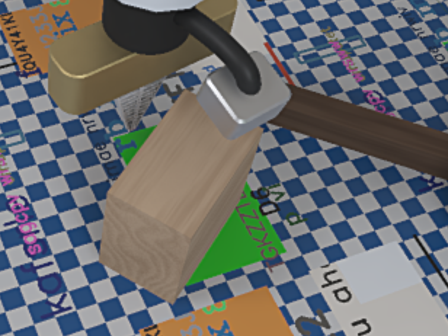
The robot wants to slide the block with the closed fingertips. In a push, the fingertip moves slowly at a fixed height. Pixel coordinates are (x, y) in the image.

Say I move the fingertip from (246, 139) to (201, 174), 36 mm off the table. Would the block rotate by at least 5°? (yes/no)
no
